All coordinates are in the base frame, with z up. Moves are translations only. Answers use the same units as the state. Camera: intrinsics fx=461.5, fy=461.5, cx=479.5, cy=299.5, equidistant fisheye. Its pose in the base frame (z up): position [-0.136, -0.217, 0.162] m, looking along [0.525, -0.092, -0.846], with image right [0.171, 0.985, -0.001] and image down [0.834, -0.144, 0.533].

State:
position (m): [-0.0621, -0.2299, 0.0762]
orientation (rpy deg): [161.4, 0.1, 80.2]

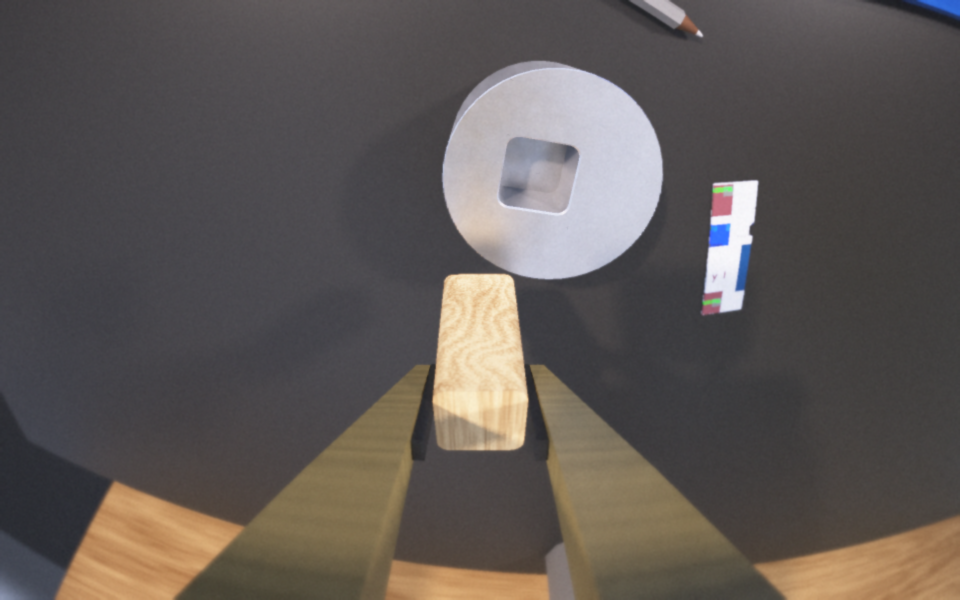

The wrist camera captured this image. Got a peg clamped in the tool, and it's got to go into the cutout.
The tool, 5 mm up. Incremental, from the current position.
[0.0000, 0.0000, 0.0050]
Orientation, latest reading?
[161.4, 0.1, 80.2]
